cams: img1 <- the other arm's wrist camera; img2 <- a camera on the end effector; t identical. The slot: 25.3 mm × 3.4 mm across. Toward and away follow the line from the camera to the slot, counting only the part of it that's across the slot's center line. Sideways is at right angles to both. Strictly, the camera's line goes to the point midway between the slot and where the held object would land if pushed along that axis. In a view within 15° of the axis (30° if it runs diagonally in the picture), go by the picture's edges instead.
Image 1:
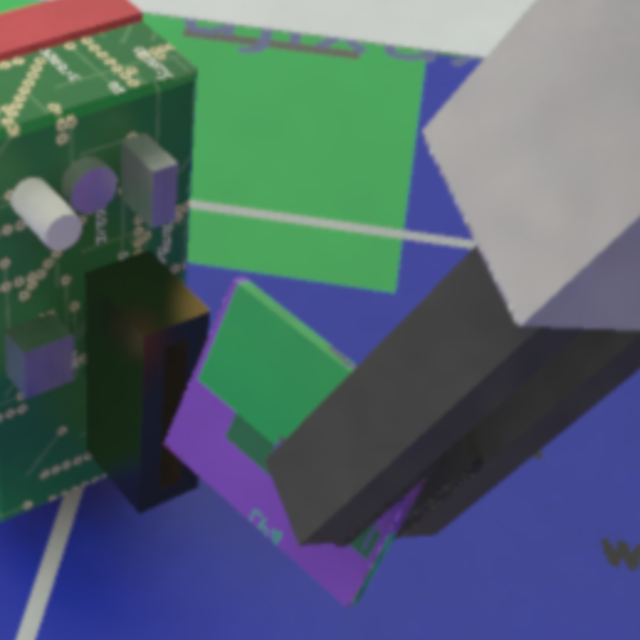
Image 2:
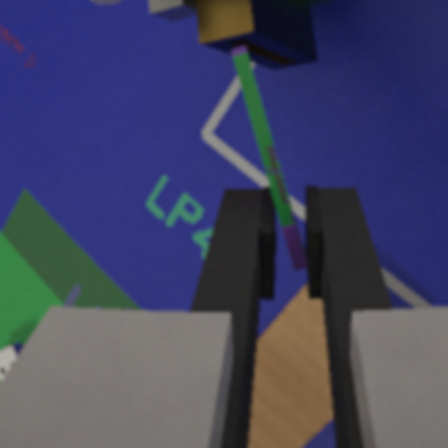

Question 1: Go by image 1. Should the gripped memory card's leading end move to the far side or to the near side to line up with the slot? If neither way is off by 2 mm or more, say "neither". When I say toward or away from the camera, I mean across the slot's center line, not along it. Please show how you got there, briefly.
Image 1: leading end at [202, 362], slot at [173, 417]
Image 2: leading end at [244, 65], slot at [265, 53]
Let g be the gap along the axis, d the offset away from image 1's camera, and s the offset to the right in image 1
s ≈ 7.2 mm
In image 1 it looks -2.5 mm out along the axis: 0.81 g + 0.59 d - 0.01 s = -2.5
In image 2 it looks -3.6 mm across the axis (right is positive): 0.8 d + 0.6 s = -3.6
Solving: g = 4.2 mm, d = -9.9 mm
Final answer: far side

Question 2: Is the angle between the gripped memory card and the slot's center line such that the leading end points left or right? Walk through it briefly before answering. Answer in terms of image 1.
Leading end at [202, 362]
30 mm back along its center line: [383, 515]
If it were straight, that would be at [355, 523]
The difference has a component of 27.7 px right
At about 9.18 px/mm, that's 27.7 / 9.18 = 3.0 mm
Its back end leans asin(3.0 / 30) = 6° that way, so its leading end points left
Final answer: left

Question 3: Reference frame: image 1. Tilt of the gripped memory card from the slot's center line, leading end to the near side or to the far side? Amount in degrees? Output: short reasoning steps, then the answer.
Leading end at [202, 362]
30 mm back along its center line: [383, 515]
If it were straight, that would be at [355, 523]
The difference has a component of 16.3 px to the far side
At about 4.32 px/mm, that's 16.3 / 4.32 = 3.8 mm
Its back end leans asin(3.8 / 30) = 7° that way, so its leading end points to the near side
Final answer: near side, 7 degrees

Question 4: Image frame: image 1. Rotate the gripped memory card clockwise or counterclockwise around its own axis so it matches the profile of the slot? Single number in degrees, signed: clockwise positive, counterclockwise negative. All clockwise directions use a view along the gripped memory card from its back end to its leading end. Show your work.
Across its leading end, its midline runs from [169, 442] to [237, 277]
Matched to the slot, that would run from [194, 430] to [210, 287]
So it's rolled about 21° clockwise
Final answer: -21

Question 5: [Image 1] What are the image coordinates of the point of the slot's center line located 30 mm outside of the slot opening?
[313, 573]

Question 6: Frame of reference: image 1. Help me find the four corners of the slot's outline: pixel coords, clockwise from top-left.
[164, 347], [188, 337], [180, 480], [159, 490]

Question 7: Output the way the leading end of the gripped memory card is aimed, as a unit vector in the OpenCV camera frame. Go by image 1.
[-0.66, -0.60, 0.45]

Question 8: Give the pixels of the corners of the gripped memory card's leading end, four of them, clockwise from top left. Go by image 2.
[230, 49], [244, 45], [254, 77], [243, 80]

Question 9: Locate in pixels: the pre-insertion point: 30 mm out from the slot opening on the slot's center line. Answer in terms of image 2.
[285, 222]

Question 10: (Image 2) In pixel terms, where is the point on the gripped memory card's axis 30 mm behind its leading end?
[297, 248]

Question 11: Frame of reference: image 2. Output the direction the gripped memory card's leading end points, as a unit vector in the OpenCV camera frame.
[-0.28, -0.95, 0.15]

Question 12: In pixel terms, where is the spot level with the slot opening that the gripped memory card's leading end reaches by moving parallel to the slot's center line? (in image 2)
[241, 40]

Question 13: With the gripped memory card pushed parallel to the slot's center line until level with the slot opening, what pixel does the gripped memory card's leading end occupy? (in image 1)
[183, 343]
